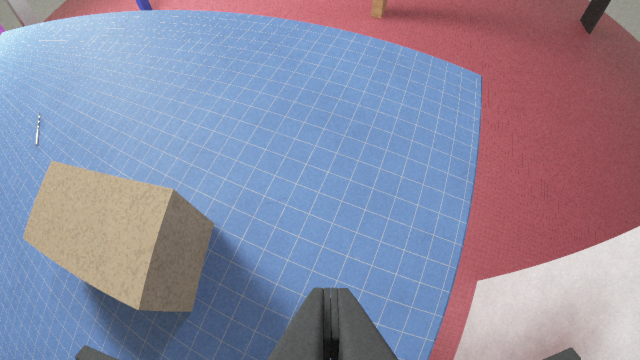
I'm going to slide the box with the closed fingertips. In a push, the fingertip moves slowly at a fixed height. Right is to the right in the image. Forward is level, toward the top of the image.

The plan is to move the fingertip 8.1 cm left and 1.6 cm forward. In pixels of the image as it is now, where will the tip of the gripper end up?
(136, 245)

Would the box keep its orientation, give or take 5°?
Yes
